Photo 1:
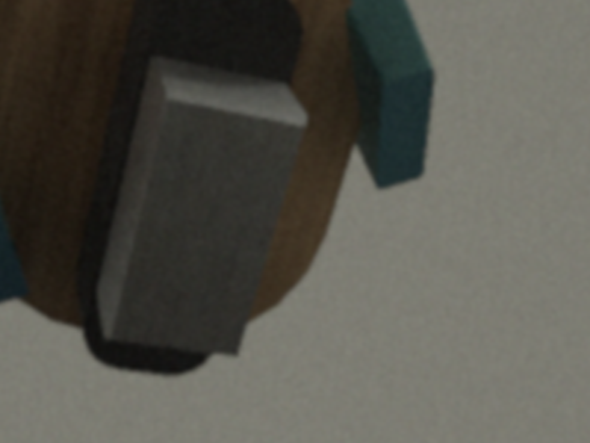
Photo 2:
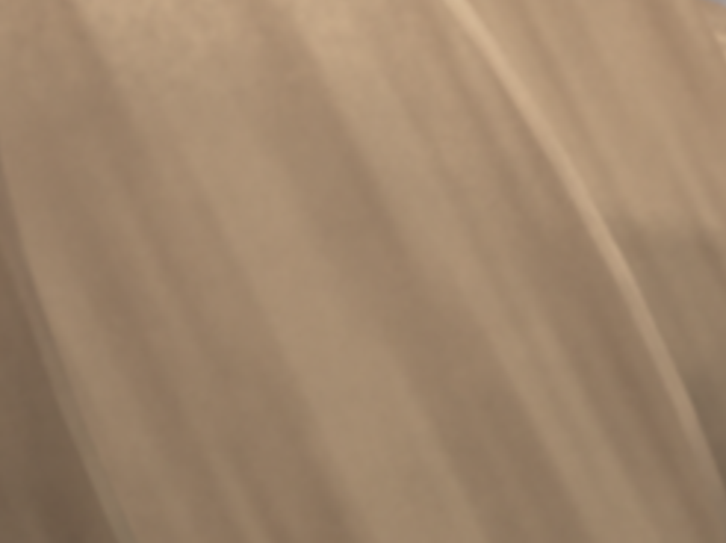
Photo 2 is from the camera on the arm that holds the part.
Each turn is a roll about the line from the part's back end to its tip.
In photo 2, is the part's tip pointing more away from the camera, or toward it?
Away
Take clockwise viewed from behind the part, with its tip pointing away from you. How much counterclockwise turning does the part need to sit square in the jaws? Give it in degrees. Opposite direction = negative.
-26
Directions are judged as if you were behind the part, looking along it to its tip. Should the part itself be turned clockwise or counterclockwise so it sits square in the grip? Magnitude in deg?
Clockwise, 26°
